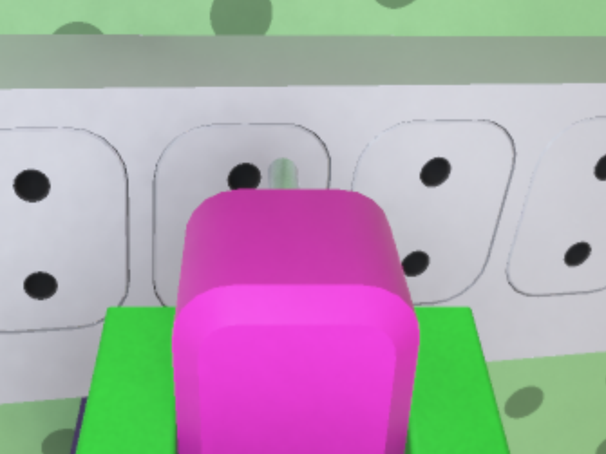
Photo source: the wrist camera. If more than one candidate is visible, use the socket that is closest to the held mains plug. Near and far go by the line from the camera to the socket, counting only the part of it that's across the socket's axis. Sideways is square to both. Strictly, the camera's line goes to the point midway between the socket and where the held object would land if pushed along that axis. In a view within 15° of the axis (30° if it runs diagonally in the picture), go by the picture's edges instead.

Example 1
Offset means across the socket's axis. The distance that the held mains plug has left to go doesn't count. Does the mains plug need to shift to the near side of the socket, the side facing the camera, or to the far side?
far

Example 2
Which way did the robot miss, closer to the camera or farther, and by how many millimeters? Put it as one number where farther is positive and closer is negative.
-9 mm

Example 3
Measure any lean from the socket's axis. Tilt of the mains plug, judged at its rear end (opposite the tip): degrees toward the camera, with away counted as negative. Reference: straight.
8°

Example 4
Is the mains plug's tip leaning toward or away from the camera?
It's leaning away from the camera.

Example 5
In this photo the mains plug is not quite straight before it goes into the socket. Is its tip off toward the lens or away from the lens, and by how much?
Away from the lens, 8°

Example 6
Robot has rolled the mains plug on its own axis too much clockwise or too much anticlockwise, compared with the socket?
anticlockwise

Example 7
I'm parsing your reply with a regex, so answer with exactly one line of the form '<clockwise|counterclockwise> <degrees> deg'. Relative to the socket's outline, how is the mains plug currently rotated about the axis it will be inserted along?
counterclockwise 4 deg

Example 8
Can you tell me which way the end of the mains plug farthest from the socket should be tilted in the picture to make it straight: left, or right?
Right

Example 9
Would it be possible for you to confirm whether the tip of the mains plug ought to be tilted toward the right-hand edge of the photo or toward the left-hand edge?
It ought to be tilted toward the left-hand edge.

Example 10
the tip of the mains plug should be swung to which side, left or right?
left

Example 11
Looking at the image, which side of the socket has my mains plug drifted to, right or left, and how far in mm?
Right, 6 mm

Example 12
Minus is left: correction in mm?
-6 mm

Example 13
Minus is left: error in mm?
6 mm
